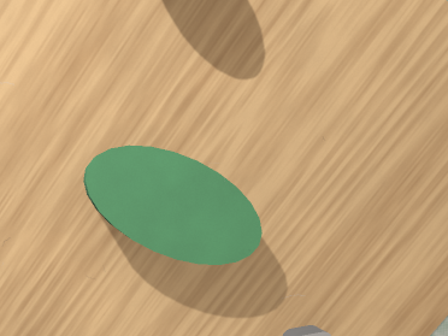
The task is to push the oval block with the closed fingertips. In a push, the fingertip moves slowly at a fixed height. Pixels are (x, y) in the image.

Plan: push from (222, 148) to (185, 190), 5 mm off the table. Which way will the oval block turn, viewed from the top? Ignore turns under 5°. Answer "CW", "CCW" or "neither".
neither
